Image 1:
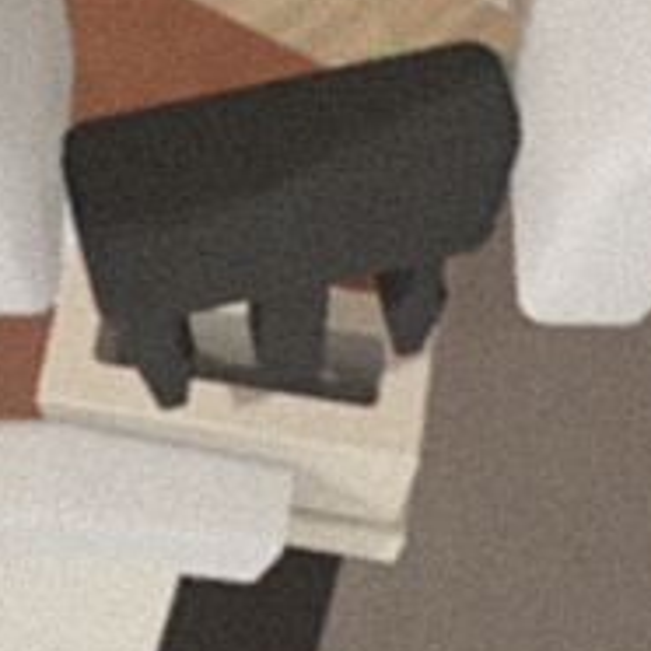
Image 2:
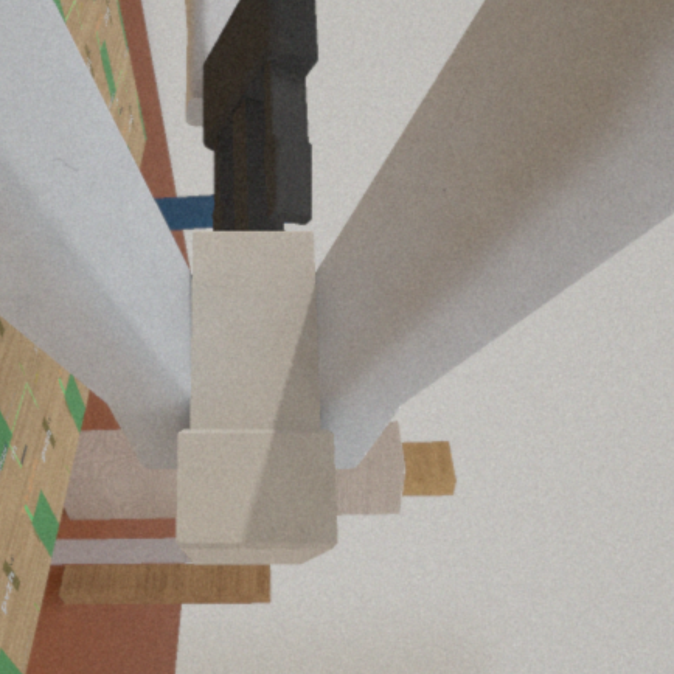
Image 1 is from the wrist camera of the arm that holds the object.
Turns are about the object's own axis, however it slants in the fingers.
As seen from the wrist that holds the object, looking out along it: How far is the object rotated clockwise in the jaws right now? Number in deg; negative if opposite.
-14
